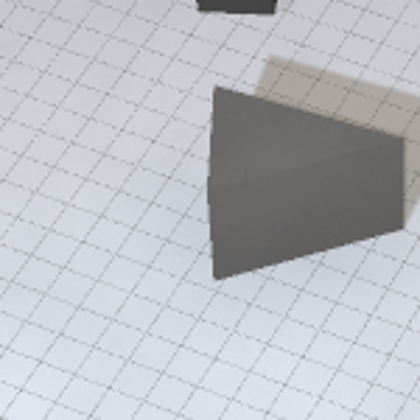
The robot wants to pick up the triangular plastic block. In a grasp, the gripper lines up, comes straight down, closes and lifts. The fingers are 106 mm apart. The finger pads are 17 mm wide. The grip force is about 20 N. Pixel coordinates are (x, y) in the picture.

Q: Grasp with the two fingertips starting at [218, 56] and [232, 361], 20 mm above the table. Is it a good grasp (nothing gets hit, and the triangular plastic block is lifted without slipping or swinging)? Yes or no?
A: Yes
